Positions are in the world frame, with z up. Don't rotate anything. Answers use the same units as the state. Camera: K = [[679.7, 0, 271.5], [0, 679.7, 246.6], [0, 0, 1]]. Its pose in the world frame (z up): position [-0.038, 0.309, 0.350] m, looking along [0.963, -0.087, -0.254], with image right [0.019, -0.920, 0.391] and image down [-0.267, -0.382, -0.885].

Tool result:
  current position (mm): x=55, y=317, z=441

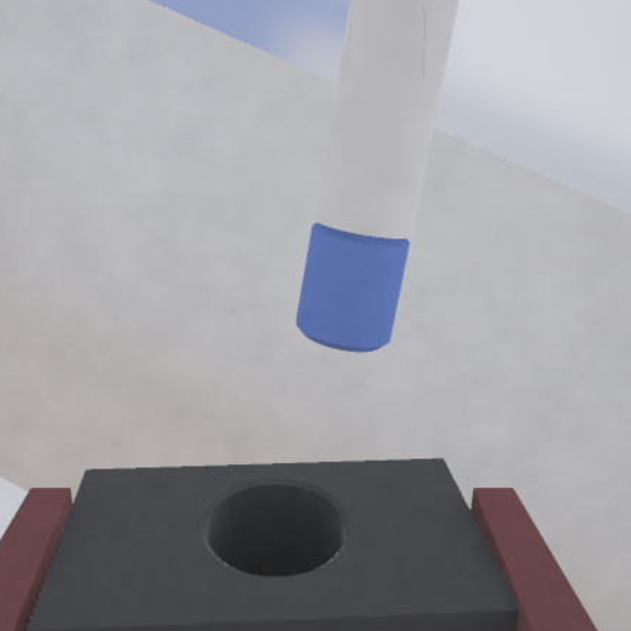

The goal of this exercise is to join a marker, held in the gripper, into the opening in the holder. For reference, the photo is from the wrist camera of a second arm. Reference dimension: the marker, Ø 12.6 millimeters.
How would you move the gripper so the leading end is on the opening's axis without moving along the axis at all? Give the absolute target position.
x=57, y=325, z=438
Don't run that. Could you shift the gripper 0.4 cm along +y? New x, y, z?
x=55, y=321, z=441
